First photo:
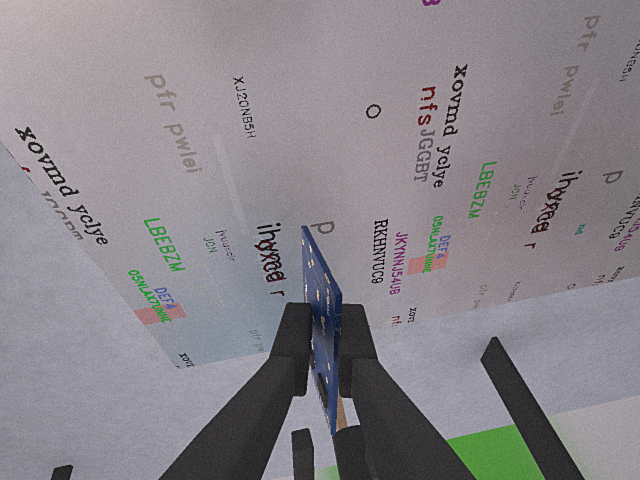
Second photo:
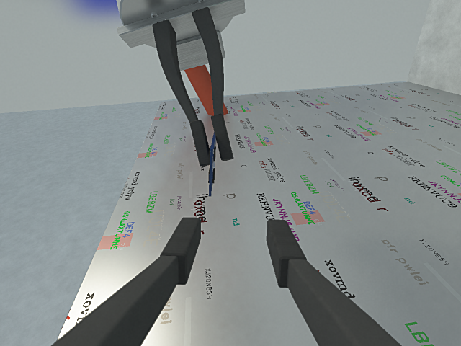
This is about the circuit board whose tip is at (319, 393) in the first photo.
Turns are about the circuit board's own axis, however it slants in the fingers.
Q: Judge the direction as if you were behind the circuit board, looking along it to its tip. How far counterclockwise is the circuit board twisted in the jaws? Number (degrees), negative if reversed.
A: +18.6
